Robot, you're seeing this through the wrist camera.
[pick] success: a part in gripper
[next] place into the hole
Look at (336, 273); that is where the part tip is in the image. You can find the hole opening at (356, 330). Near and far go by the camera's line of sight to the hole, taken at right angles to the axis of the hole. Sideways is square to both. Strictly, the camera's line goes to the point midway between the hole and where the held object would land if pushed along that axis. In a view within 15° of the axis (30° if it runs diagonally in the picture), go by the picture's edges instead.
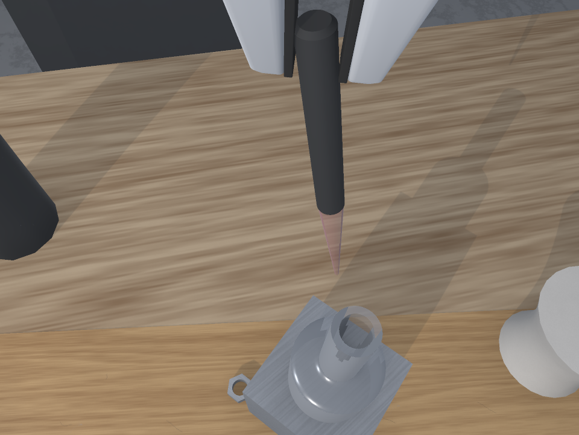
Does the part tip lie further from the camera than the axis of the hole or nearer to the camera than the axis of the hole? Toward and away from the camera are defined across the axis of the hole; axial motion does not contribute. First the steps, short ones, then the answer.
Tip at (336, 273), hole at (356, 330)
Gap along the axis ≈ 10.8 mm
Pushed straight in, it lands at (333, 284)
Its miss has a component of 32.5 px further from the camera
Scale that way ≈ 2.52 px/mm
Offset = 32.5 / 2.52 = 12.9 mm
Final answer: further

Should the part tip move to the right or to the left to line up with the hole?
right

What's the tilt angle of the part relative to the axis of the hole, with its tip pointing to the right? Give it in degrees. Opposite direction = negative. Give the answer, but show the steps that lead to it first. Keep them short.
Tip at (336, 273)
50 mm back along its center line: (330, 198)
If it were straight, that would be at (360, 200)
The difference has a component of 28.0 px to the left
At about 3.73 px/mm, that's 28.0 / 3.73 = 7.5 mm
Its tail end leans asin(7.5 / 50) = 9° that way, so its tip points to the right
Final answer: +9
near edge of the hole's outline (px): (350, 346)
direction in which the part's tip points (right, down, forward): [0.13, 0.51, 0.85]
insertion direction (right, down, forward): [-0.03, 0.50, 0.87]
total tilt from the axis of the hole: 9 degrees
